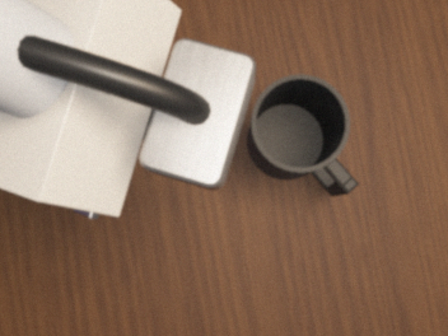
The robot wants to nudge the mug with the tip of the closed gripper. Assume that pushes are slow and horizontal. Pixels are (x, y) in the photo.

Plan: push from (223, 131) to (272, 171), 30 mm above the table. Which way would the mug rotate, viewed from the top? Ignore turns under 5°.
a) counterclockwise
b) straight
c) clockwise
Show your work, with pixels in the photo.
In the photo, it goes mostly right.
The center of mass is at (296, 139).
The push's line passes below the center of mass.
Pushing right, below the center of mass, turns it counterclockwise.
Answer: a
